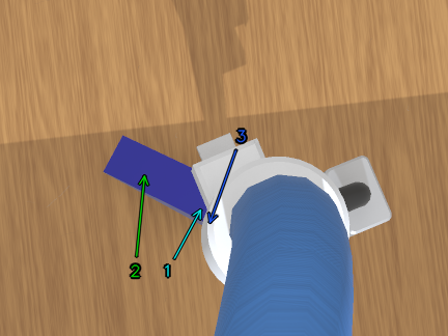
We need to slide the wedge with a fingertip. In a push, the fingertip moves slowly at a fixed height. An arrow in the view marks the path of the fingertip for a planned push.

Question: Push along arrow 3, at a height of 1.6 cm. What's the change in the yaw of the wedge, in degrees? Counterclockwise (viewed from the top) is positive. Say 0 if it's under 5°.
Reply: -35
